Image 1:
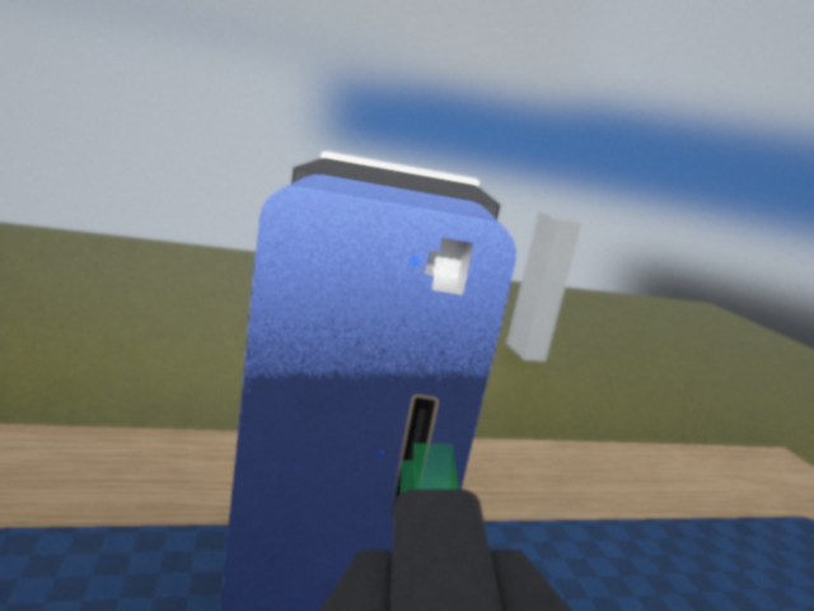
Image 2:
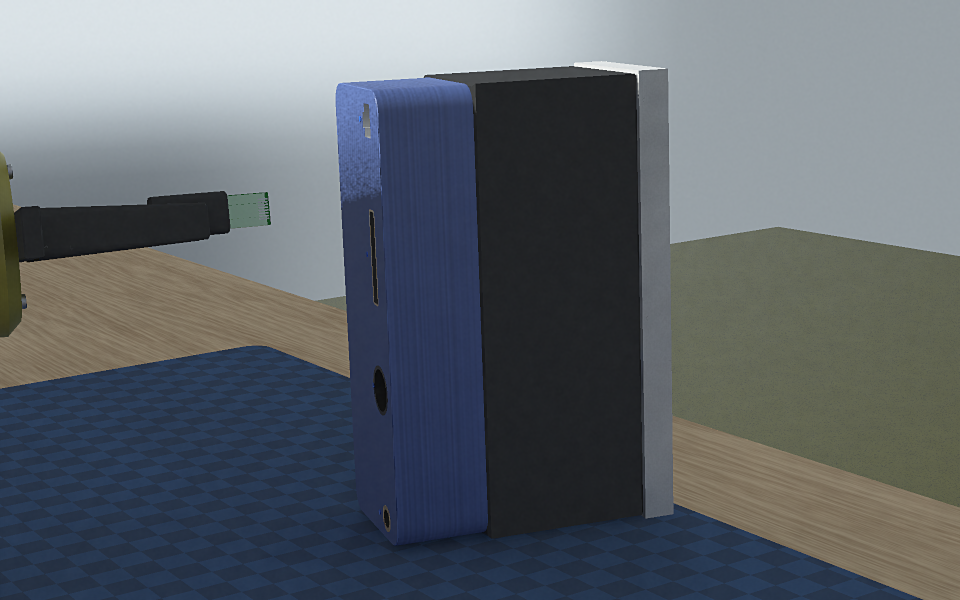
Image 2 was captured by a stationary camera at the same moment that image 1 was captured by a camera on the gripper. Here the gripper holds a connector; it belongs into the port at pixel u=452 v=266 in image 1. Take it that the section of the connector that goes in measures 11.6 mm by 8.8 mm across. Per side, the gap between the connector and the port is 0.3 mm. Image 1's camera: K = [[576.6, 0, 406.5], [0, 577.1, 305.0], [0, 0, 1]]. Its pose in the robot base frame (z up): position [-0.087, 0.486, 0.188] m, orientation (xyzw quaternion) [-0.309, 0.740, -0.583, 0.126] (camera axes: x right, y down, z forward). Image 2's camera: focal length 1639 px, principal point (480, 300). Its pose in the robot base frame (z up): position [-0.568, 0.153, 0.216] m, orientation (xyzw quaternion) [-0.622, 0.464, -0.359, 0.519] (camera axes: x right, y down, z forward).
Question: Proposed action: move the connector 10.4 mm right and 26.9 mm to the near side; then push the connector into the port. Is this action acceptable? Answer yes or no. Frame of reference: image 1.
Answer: No. Turn the connector 10 degrees clockwise, as seen from its tail end. Then make that move, and guide it straight in.
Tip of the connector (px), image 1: (432, 472)
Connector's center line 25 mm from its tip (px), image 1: (440, 577)
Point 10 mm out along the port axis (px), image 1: (456, 277)
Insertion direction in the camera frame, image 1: [0.00, -0.29, 0.96]
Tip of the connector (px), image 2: (267, 208)
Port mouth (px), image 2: (367, 120)
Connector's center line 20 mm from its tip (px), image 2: (211, 213)
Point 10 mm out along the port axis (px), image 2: (340, 122)
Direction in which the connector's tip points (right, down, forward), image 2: [0.94, -0.10, 0.32]
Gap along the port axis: 38.0 mm
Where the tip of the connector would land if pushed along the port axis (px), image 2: (370, 200)
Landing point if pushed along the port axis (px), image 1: (425, 382)
